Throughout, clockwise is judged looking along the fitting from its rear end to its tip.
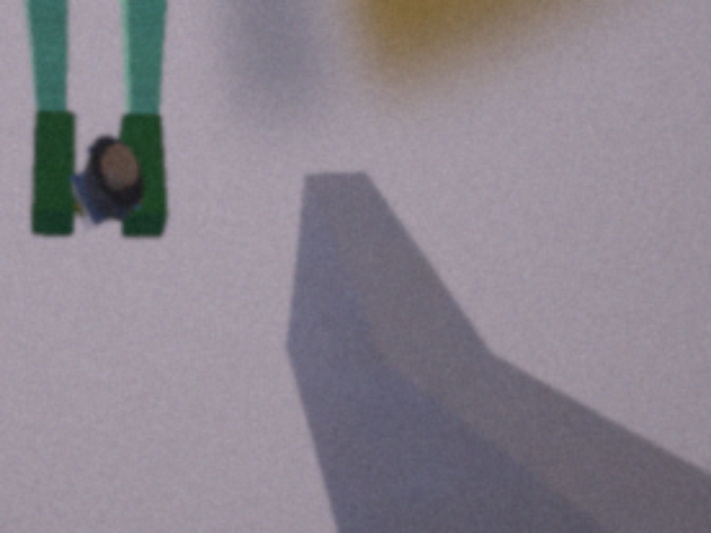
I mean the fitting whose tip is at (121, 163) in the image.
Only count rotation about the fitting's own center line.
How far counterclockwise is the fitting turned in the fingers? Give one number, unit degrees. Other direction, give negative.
-27
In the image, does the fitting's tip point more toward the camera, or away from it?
toward
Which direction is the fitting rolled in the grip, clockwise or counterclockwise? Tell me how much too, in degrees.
clockwise, 27 deg
